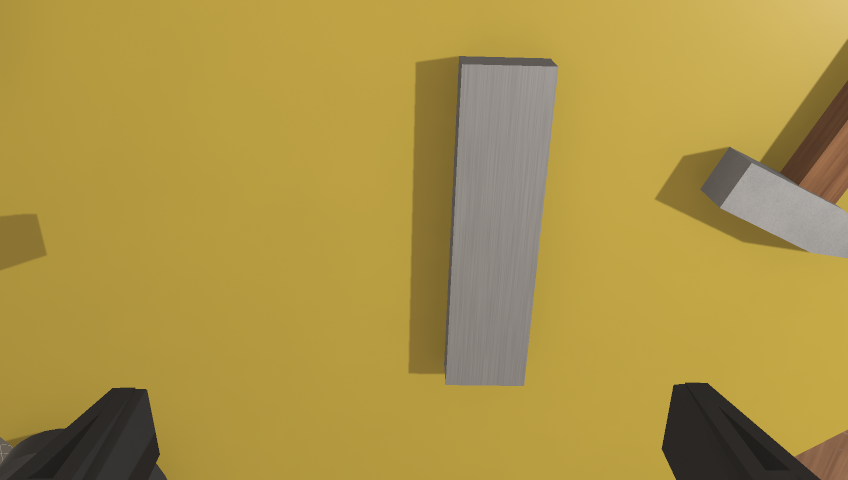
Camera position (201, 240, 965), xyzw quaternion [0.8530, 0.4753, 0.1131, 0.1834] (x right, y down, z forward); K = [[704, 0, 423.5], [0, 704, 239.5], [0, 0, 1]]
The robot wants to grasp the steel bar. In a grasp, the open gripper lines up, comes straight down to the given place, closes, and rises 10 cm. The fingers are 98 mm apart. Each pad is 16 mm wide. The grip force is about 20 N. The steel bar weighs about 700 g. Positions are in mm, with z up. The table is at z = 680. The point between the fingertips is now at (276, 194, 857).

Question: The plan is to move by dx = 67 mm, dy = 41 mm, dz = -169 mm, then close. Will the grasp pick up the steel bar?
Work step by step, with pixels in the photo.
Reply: Open fingertips: (459, 228) and (685, 227)
Their height above the table: 8 mm
Way in: a finger hits the steel bar at (456, 219).
Answer: No.

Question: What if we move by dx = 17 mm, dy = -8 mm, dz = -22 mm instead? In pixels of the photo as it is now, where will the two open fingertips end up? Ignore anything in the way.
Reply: (206, 424) and (631, 419)
